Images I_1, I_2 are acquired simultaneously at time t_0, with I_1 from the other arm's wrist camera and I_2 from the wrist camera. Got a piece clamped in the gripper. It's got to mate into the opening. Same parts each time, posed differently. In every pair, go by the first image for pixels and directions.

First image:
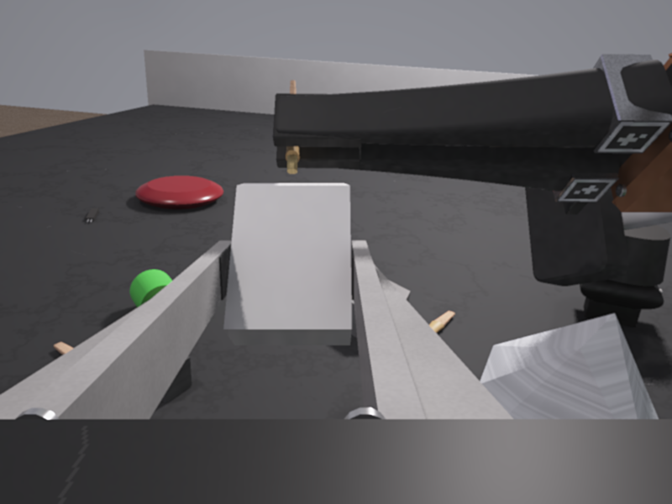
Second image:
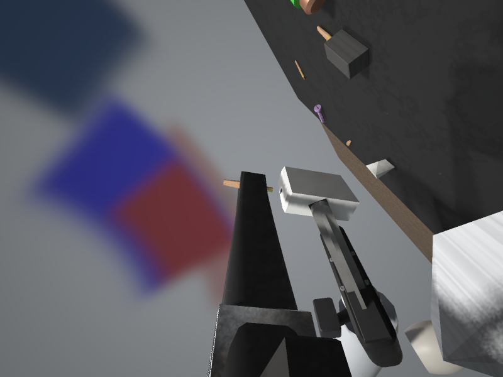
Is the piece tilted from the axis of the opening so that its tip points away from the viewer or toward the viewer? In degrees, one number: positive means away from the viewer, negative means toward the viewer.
0

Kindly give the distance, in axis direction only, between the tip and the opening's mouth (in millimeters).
6.6 mm

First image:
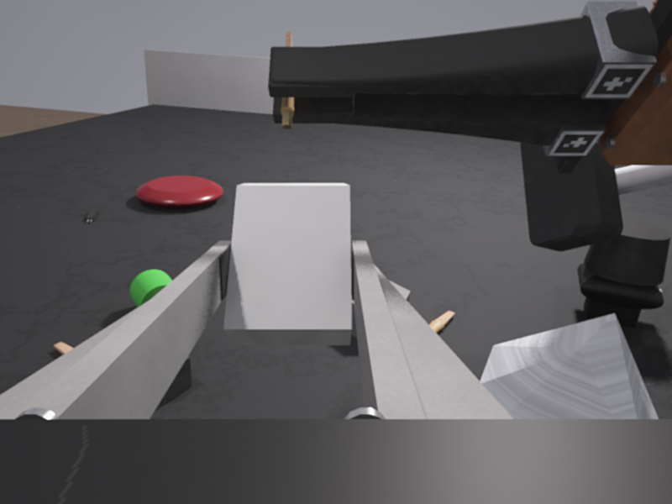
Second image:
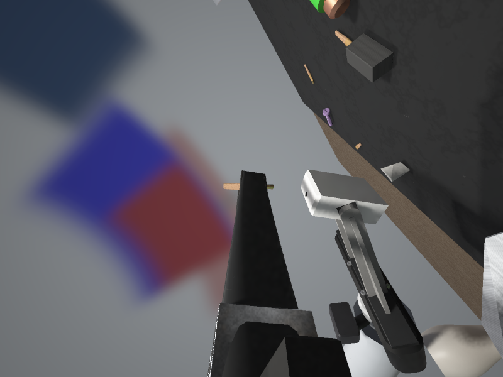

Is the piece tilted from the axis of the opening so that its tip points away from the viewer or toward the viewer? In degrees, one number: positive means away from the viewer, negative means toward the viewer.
9

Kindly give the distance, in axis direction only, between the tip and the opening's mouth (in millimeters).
25.9 mm
